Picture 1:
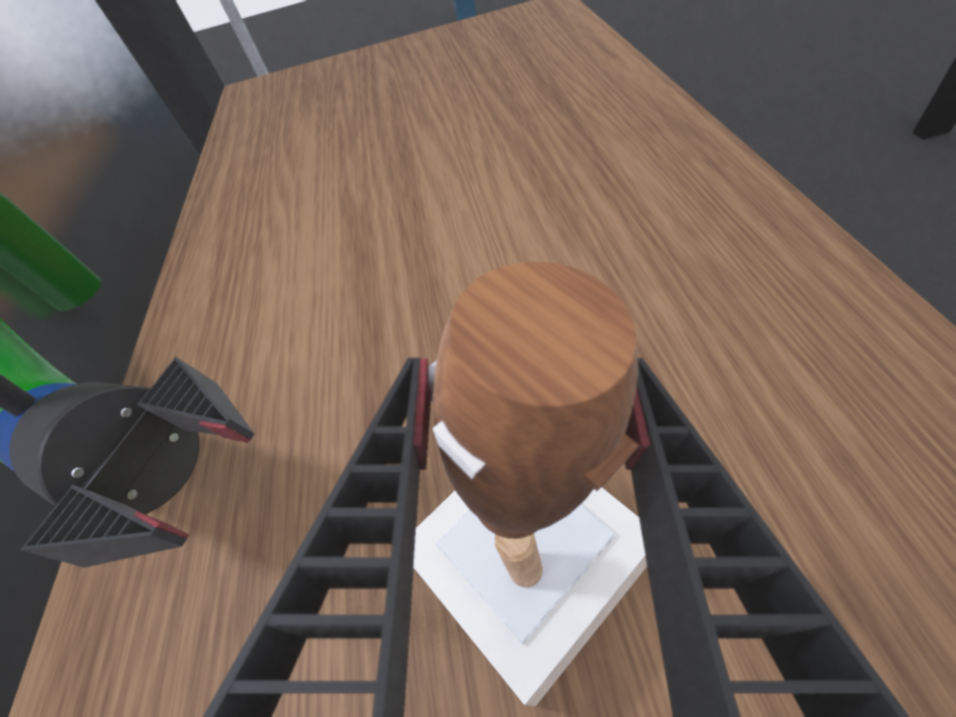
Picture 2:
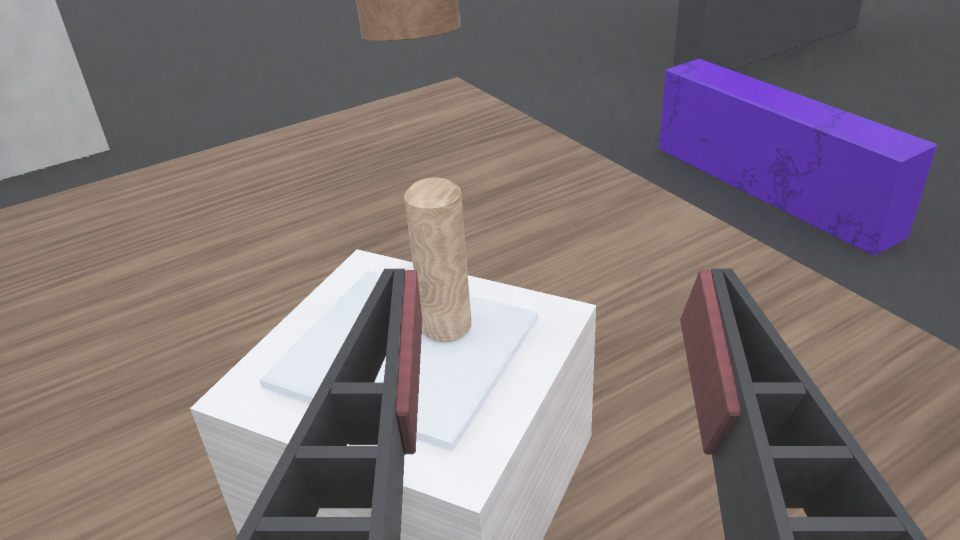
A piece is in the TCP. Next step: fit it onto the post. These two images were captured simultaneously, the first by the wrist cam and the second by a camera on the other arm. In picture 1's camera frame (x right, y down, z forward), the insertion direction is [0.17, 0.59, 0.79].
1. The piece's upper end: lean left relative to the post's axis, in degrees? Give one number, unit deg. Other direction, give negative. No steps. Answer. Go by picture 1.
-9
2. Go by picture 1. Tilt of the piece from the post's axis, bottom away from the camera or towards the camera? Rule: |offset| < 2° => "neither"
Away
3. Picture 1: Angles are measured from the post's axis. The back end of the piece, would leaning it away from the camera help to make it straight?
Yes
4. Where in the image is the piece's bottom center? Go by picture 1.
(512, 498)
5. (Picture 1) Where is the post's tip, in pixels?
(514, 538)
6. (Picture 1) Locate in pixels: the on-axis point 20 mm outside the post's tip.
(508, 524)
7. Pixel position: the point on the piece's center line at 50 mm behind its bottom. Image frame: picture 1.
(523, 434)
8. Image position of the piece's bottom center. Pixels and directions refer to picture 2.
(411, 32)
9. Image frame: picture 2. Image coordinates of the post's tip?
(432, 188)
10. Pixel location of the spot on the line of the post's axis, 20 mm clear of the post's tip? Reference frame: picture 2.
(425, 129)
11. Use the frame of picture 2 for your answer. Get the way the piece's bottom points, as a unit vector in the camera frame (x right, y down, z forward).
[0.09, 0.90, 0.43]
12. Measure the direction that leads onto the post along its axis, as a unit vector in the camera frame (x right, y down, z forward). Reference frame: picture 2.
[0.06, 0.82, 0.57]
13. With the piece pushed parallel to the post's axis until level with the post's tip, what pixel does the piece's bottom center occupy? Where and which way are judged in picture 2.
(427, 182)
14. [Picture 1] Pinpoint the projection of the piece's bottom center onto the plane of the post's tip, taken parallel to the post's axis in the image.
(524, 537)
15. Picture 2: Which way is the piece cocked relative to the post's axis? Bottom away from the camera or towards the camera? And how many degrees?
Towards, 10°
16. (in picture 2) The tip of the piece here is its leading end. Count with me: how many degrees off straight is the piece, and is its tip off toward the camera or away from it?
10 degrees, toward the camera.
